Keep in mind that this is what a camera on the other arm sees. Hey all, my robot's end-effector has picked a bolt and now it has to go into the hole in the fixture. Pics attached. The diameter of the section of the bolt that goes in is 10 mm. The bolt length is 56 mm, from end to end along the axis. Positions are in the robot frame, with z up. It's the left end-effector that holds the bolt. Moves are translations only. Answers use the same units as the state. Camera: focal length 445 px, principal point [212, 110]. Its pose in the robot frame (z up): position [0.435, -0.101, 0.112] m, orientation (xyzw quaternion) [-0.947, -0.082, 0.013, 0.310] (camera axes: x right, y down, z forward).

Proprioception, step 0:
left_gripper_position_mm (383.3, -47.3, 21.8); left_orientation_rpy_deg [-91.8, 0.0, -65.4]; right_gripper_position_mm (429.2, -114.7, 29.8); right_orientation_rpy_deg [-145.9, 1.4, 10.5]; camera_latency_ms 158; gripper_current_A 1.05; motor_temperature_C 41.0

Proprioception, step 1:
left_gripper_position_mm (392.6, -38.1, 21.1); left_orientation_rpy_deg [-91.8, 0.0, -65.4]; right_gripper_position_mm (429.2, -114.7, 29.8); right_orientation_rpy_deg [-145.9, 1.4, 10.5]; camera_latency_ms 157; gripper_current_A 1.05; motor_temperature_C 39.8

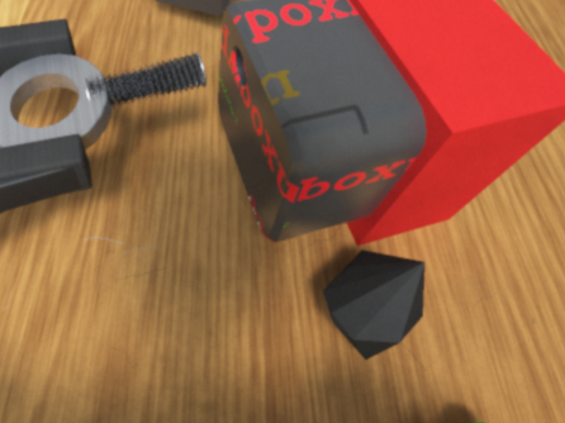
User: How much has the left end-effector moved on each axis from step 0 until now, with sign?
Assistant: (9.3, 9.2, -0.7)
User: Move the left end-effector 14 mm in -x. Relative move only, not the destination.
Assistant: (-14.0, 0.0, 0.0)
